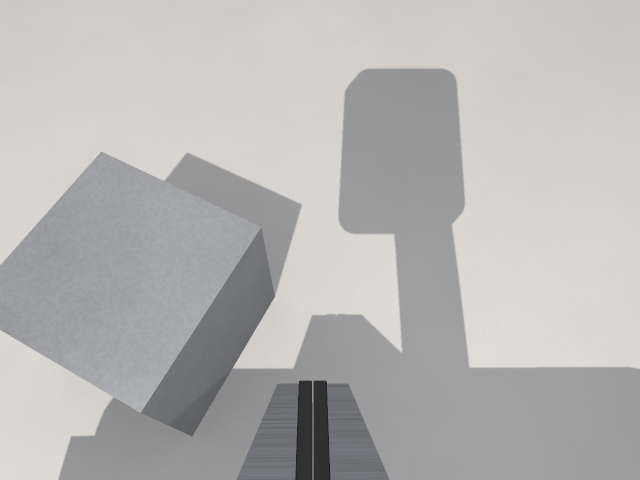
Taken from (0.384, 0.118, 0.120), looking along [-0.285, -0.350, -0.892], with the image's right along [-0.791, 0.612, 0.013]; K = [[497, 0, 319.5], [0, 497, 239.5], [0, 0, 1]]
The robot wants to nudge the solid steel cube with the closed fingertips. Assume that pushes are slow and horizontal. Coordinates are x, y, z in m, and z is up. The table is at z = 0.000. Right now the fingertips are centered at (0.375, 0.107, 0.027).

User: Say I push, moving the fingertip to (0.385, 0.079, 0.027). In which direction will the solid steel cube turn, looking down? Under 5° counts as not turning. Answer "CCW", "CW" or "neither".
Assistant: neither
